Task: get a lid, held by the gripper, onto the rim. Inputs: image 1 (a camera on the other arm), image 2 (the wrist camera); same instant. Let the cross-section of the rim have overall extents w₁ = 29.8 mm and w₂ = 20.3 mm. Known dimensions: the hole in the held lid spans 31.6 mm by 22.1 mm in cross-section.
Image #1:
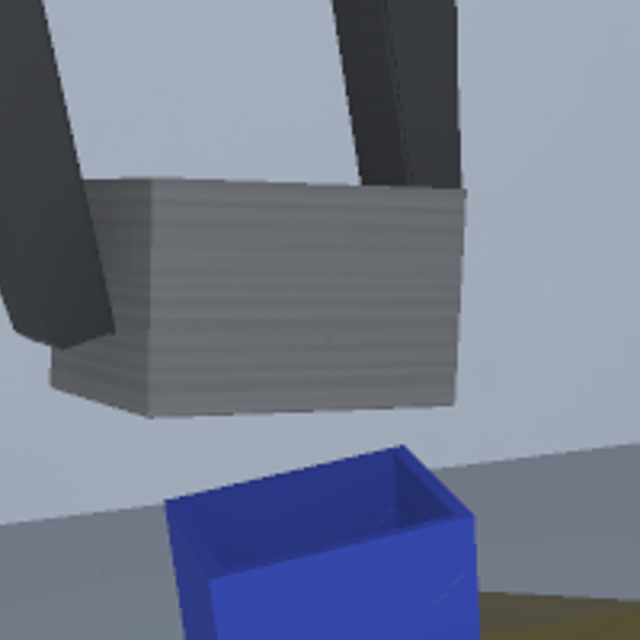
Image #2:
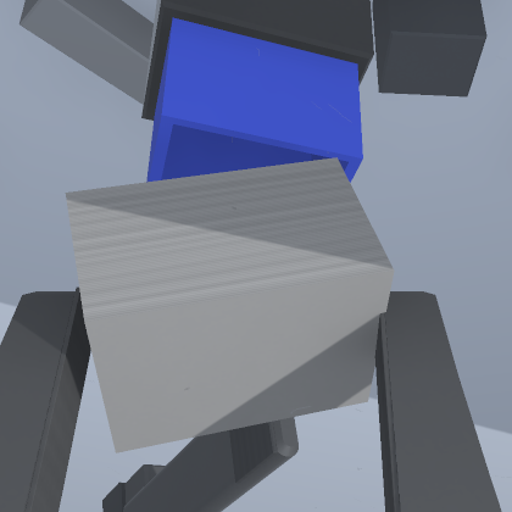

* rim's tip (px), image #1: [313, 507]
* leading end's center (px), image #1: [247, 397]
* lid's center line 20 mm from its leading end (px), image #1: [253, 208]
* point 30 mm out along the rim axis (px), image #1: [286, 250]
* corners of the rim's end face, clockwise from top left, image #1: [163, 500], [403, 444], [474, 515], [209, 580]
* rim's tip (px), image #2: [249, 183]
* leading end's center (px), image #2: [209, 247]
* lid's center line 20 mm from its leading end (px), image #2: [241, 352]
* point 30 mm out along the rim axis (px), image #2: [243, 353]
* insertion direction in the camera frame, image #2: [-0.01, -0.87, 0.49]
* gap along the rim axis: 14.3 mm
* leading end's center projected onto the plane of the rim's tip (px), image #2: [214, 171]
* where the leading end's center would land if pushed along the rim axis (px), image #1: [261, 514]
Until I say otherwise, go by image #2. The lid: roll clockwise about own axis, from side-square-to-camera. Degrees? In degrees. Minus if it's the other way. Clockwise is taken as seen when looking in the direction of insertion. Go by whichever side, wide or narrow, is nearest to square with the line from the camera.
+10
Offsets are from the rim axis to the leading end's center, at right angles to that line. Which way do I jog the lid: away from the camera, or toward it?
away
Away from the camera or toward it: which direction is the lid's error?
Toward the camera.
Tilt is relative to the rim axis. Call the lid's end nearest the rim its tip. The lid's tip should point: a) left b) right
b
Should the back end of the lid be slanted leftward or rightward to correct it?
It should be slanted leftward.
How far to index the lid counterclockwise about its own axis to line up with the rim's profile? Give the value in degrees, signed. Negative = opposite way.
-12
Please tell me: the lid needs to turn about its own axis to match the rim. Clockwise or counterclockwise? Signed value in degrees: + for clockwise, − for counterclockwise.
+12
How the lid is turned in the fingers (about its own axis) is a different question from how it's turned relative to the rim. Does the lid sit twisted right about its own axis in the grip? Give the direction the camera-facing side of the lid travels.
yes
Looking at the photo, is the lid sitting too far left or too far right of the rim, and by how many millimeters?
Too far left, 5.3 mm
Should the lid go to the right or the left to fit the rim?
It should go to the right.
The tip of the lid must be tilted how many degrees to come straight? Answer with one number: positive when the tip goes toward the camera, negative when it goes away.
+11°
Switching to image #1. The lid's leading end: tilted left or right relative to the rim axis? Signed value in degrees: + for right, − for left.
-8
